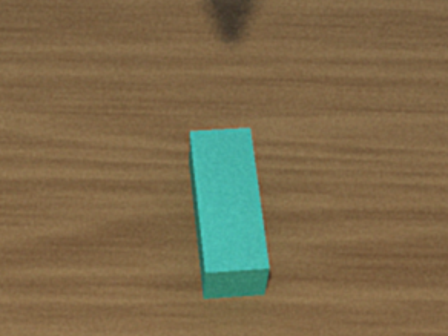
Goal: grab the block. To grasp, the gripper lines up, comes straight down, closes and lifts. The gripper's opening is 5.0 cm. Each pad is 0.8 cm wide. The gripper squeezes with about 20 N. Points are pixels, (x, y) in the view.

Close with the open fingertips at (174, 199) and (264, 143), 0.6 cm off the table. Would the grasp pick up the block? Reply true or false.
true
